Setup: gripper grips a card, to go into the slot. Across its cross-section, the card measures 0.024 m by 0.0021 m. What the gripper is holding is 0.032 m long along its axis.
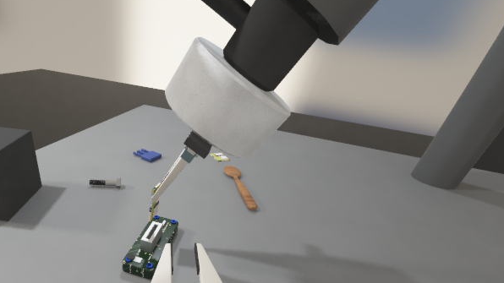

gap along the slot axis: 0.0165 m
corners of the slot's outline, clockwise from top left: [155, 223], [158, 224], [149, 239], [146, 238]
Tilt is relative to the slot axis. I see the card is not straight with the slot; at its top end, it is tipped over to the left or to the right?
It is tipped to the right.
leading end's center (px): [152, 216]
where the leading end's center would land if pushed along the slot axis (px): [151, 230]
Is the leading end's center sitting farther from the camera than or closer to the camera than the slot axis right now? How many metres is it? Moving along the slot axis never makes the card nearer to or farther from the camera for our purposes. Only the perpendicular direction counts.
0.0019 m farther
